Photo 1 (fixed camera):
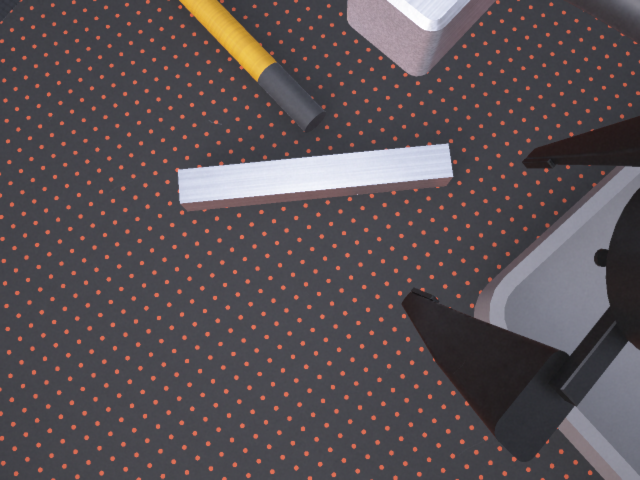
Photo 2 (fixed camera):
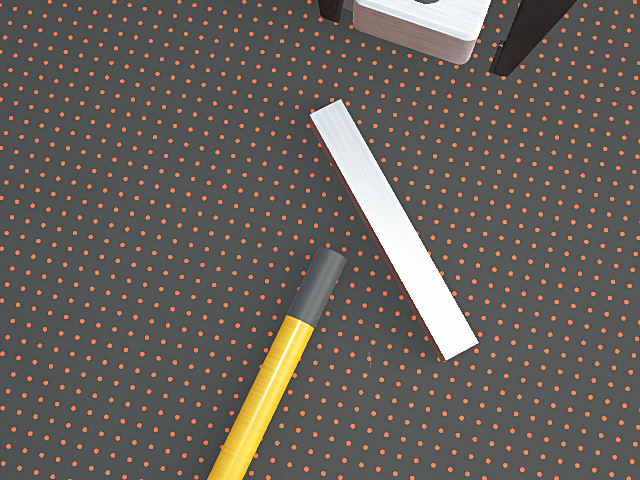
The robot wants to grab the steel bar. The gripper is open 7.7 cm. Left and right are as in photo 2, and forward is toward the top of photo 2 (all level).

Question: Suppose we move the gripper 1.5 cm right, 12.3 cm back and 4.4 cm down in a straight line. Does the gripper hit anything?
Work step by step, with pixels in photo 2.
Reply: Path of the gripper's tip: (413, 45) to (440, 307)
Height above the table: 6.4 cm to 2.0 cm
Nothing is in the way.
Answer: No
